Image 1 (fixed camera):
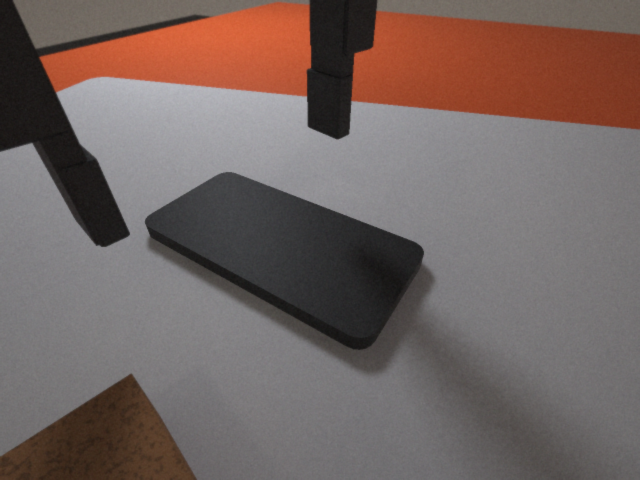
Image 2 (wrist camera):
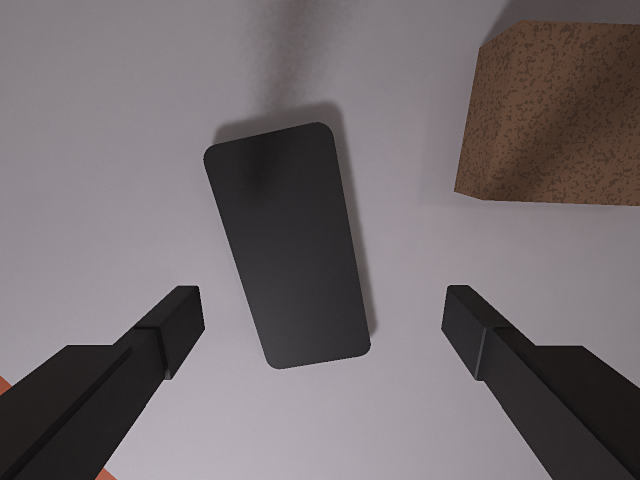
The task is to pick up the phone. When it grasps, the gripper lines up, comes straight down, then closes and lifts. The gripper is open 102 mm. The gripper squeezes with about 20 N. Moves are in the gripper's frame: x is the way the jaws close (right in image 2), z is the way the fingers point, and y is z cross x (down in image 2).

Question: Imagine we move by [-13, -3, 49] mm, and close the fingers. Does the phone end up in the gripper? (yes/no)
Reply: yes

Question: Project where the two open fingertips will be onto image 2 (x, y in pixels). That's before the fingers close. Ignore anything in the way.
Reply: [213, 260] and [387, 260]

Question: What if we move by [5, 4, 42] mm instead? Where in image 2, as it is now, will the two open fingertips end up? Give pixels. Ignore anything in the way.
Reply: [241, 276] and [420, 276]

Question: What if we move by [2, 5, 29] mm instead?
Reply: [229, 286] and [423, 286]

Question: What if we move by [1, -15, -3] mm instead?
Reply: [197, 279] and [454, 279]

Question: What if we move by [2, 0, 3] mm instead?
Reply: [208, 304] and [444, 304]
